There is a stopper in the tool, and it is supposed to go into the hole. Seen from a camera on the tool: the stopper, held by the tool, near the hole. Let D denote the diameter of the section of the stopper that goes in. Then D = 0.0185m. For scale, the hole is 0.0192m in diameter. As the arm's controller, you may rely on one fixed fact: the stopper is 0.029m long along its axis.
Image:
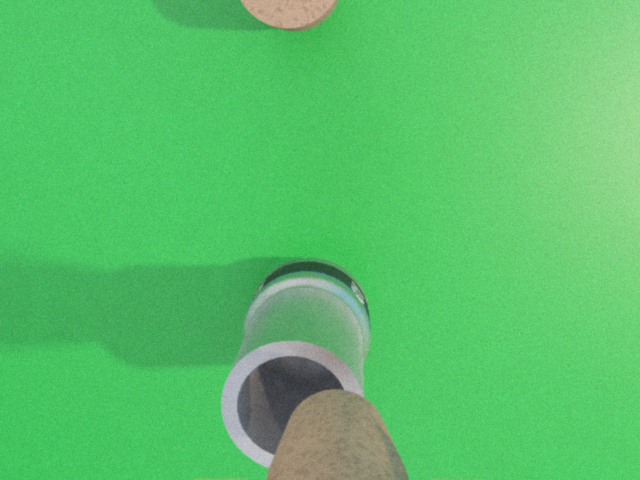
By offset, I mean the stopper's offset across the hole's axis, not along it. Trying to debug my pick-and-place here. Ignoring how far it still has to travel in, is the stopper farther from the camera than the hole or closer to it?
Closer
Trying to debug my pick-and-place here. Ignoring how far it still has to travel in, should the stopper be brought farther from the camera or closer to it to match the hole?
Farther
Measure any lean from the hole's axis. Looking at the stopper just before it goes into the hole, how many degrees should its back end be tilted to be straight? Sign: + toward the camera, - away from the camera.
-1.5°
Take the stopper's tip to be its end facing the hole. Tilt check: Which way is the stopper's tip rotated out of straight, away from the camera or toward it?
The tip is rotated 1.5° away from the camera.
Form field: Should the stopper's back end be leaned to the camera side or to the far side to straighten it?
The back end should be leaned 1.5° to the far side.
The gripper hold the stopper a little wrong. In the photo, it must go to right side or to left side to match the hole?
Left side
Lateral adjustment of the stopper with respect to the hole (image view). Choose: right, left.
Left
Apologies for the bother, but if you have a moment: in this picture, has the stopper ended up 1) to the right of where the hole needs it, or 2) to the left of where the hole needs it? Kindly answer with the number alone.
1
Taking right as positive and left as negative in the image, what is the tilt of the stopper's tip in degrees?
-2.0°
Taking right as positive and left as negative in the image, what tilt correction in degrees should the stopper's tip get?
2.0°
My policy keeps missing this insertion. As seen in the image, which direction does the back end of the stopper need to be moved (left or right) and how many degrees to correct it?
Left, 2.0 degrees
